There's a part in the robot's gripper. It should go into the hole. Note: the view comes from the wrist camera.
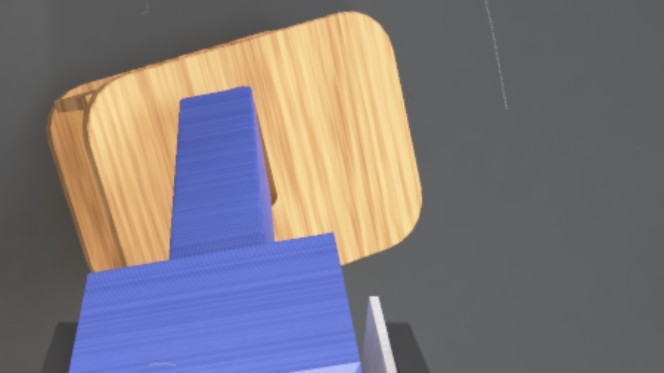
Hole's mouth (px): (229, 156)
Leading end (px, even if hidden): (226, 147)
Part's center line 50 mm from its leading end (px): (229, 269)
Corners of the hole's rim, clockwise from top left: (176, 105), (249, 83), (279, 203), (209, 227)
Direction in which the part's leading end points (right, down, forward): [0.00, -0.60, 0.80]
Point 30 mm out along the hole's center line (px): (281, 158)
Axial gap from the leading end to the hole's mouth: 18.3 mm
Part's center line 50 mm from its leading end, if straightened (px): (332, 150)
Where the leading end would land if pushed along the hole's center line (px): (198, 146)
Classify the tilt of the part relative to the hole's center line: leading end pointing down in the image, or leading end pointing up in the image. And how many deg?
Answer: Up, 24°
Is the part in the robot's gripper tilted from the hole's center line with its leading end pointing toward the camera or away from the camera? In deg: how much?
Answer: Away, 19°
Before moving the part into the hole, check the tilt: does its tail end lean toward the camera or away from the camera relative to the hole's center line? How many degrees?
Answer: Toward, 19°
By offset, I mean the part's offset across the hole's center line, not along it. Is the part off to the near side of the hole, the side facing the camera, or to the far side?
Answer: near
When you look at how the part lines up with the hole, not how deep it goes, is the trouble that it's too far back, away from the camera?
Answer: No
